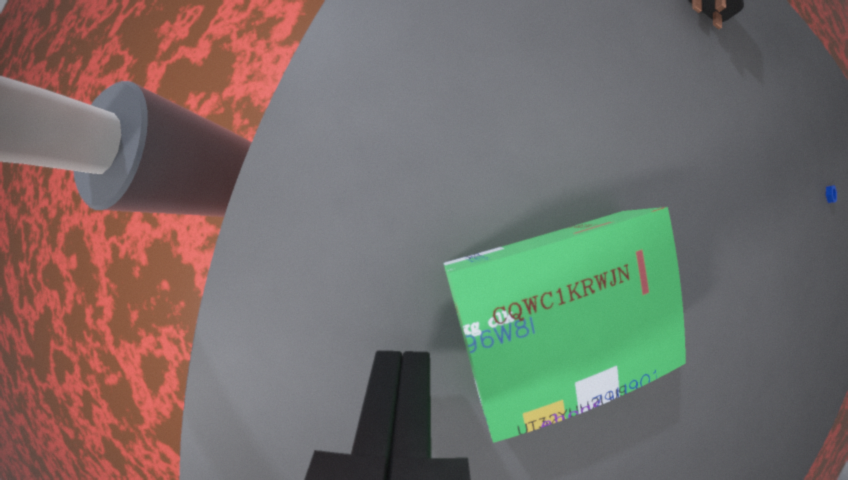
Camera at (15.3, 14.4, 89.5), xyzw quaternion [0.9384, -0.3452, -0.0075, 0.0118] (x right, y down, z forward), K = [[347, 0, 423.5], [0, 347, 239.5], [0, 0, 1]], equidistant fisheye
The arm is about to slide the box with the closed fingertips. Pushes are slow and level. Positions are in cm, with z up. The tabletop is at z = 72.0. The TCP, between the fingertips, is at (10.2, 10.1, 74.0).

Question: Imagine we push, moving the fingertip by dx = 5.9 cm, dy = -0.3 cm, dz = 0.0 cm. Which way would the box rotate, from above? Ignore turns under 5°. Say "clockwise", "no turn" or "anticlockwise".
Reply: clockwise

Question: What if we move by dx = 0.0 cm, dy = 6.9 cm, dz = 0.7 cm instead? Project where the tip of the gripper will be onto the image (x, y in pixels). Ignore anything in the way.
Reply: (301, 259)

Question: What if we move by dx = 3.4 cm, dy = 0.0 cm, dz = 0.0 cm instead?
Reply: (458, 325)
